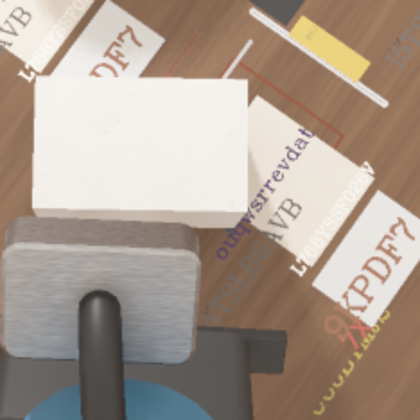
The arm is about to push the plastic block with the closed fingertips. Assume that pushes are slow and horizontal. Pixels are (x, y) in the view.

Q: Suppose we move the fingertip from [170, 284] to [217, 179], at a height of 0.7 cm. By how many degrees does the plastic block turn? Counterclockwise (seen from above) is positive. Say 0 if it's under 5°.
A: 25
